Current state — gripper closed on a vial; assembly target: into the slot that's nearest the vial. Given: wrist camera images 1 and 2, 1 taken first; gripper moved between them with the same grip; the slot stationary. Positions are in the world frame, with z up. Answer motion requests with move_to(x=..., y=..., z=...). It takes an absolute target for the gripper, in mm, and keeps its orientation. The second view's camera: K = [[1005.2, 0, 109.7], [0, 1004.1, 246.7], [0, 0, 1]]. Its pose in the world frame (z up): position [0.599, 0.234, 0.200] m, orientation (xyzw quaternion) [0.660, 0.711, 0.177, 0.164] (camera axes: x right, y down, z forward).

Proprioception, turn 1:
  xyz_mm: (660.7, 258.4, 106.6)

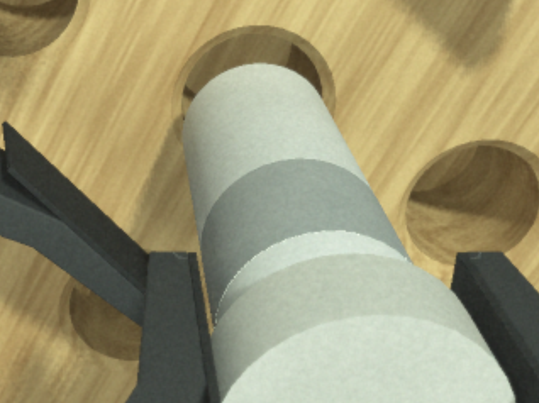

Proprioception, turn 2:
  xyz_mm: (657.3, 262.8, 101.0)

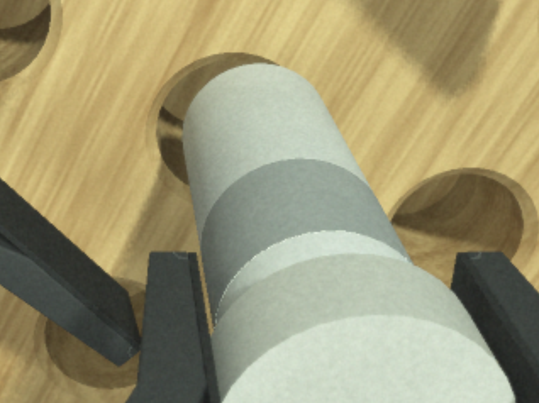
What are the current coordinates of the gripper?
(657.3, 262.8, 101.0)

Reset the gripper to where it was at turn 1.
move_to(x=660.7, y=258.4, z=106.6)
